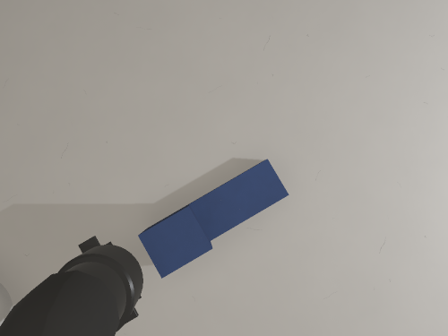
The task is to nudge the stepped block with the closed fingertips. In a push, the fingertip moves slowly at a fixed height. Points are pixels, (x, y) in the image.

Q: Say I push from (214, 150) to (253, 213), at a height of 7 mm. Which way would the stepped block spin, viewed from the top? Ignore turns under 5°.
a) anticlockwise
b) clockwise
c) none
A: b
